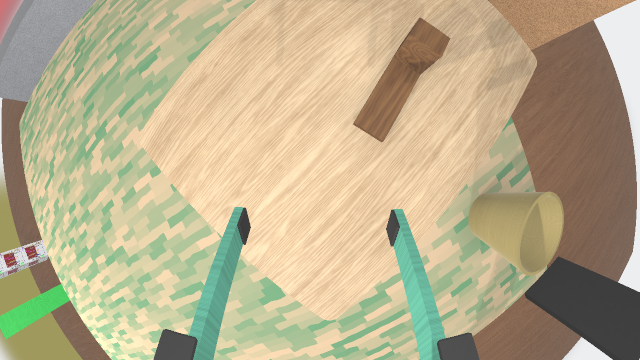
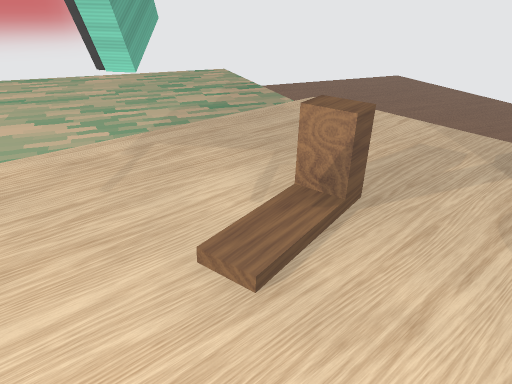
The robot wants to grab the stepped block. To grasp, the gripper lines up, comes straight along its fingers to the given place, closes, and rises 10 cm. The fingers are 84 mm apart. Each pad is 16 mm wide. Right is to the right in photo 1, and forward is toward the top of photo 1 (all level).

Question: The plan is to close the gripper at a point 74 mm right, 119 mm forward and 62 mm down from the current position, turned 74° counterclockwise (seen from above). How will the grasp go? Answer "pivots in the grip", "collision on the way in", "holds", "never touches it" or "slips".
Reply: collision on the way in
